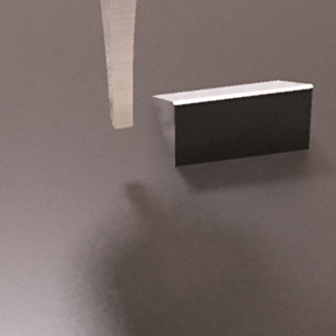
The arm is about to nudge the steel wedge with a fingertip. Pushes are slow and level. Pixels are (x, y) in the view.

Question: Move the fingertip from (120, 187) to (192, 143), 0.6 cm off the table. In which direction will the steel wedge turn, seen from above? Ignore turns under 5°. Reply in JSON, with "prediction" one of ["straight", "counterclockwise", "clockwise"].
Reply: {"prediction": "straight"}
